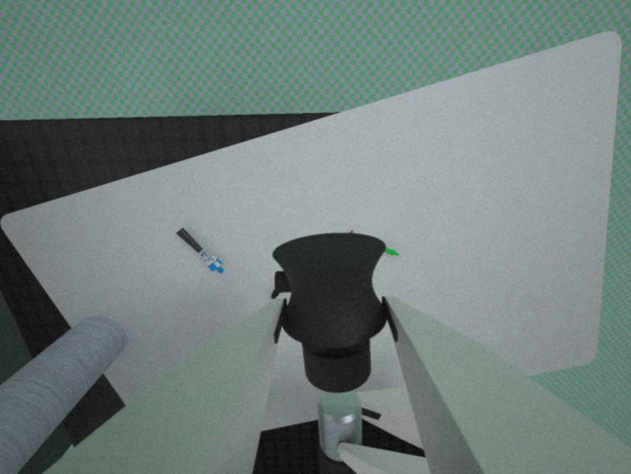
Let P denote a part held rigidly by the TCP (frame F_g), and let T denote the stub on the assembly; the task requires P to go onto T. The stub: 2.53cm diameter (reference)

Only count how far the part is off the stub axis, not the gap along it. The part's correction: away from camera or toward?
Away from the camera.
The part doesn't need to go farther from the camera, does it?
Yes, it does.
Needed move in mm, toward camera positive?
-6.6 mm
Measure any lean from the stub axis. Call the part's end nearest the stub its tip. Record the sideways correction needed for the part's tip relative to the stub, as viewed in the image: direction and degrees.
Left, 2°
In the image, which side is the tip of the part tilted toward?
Right
